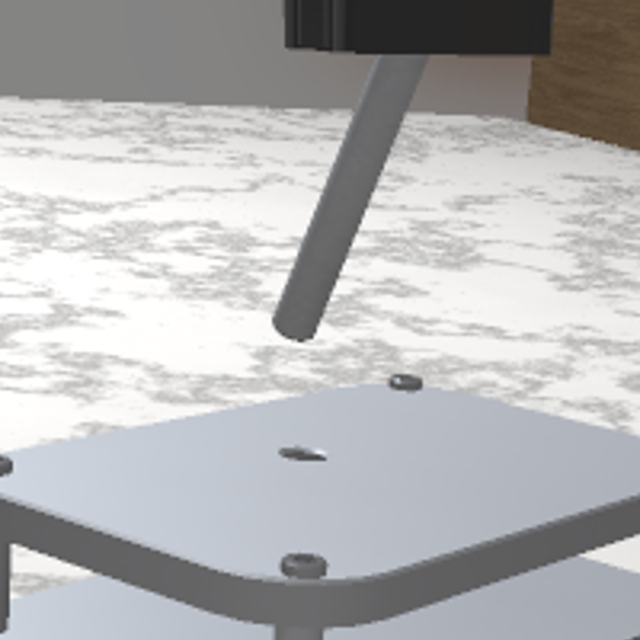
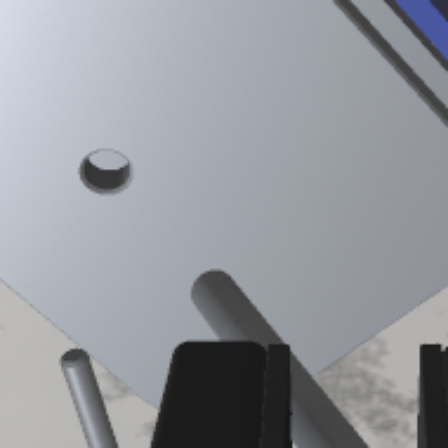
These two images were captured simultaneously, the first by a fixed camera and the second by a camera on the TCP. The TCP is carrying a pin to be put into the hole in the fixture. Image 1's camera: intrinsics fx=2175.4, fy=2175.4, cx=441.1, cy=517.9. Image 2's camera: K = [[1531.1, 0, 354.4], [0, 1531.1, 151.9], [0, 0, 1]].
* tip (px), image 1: (291,332)
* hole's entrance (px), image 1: (304,454)
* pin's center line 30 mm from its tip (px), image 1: (389,90)
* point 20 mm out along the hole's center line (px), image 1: (317,288)
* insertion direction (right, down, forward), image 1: [-0.09, 0.96, 0.27]
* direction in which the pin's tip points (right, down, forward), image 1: [-0.37, 0.80, 0.46]
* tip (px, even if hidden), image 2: (211,289)
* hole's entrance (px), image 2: (106,172)
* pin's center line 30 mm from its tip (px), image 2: (297,402)
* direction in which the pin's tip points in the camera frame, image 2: [-0.36, -0.28, 0.89]
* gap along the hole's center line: 17 mm
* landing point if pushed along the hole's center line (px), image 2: (212,205)
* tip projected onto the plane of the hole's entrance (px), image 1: (280,481)
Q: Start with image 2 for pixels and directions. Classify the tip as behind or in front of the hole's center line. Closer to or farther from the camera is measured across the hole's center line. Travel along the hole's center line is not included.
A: behind
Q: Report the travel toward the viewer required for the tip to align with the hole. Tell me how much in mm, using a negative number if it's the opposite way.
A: 4
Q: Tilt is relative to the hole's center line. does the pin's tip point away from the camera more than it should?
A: yes
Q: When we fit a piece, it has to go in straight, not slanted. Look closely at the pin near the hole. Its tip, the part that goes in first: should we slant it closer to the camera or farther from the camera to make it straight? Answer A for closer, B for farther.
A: A
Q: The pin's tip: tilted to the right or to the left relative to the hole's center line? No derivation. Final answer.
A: left
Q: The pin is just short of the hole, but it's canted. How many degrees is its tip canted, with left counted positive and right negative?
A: +15.0°
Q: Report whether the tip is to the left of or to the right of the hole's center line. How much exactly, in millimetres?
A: right, 13 mm
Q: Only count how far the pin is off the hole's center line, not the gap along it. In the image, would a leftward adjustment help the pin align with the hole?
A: Yes
